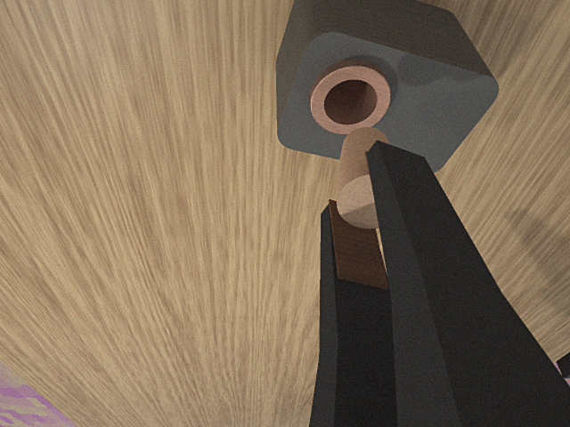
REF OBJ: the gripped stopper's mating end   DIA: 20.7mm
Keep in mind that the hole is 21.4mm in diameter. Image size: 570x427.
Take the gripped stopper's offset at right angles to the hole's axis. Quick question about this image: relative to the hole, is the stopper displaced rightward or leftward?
It's displaced rightward.
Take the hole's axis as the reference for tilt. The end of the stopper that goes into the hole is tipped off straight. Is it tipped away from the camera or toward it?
away
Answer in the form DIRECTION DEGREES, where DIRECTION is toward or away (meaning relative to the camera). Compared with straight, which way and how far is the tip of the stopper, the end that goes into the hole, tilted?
away 8.8
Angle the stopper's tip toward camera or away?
toward
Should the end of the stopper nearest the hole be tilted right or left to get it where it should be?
left
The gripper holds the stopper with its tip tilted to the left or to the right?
The tip is tilted to the right.
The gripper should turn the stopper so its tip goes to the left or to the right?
So the tip goes to the left.
